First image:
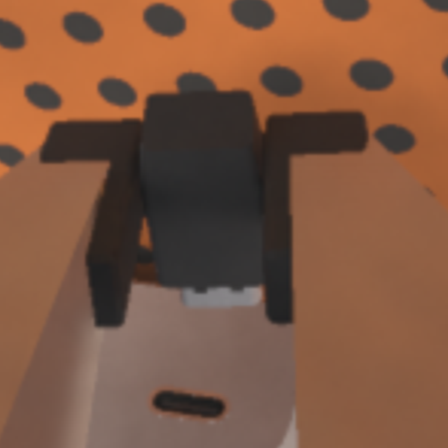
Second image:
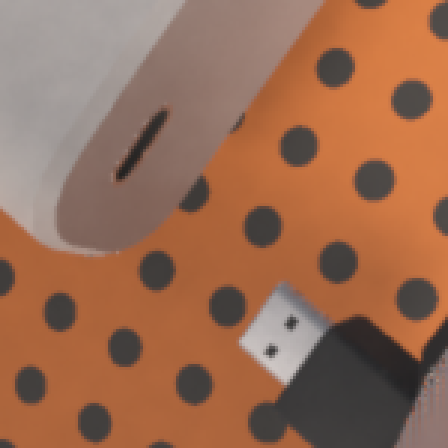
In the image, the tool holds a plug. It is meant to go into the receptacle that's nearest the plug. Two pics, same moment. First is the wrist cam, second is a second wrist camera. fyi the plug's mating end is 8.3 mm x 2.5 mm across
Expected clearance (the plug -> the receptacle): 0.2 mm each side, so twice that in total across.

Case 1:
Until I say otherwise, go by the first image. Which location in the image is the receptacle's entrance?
(188, 404)

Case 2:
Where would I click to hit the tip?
(221, 298)

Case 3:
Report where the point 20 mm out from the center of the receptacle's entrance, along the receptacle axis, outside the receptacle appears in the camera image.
(155, 308)

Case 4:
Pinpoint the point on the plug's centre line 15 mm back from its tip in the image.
(208, 206)

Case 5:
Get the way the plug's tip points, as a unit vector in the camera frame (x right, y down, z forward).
[0.02, 0.78, 0.62]

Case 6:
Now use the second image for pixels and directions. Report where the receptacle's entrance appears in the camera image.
(142, 145)

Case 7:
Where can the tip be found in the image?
(261, 312)

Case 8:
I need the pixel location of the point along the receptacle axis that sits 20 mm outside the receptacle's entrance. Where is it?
(295, 264)

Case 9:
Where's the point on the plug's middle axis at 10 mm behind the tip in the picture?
(339, 380)

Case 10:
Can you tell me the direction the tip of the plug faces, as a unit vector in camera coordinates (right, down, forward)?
[-0.77, -0.62, 0.14]

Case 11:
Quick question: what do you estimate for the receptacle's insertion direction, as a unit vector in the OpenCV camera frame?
[-0.80, -0.57, 0.17]

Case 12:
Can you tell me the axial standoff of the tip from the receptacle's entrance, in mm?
19 mm

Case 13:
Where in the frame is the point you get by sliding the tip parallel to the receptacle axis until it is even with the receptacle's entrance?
(121, 199)

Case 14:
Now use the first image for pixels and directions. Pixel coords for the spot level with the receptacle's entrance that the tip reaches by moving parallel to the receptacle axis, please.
(245, 390)

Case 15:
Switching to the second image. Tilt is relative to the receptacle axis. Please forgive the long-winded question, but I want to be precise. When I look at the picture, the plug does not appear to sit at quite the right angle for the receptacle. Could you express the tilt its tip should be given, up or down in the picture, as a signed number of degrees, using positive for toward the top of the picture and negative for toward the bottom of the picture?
-3°

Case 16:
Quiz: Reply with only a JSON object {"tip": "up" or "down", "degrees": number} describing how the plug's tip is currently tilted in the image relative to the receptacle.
{"tip": "up", "degrees": 3}

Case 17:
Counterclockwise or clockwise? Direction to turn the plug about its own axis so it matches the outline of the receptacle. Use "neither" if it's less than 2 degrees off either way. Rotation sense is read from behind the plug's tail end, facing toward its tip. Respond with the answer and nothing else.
Clockwise

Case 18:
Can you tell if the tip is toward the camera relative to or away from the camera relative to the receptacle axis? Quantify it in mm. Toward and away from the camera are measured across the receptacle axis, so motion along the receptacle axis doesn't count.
Away, 4 mm

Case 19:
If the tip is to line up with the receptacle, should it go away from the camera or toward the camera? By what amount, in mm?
Toward, 4 mm
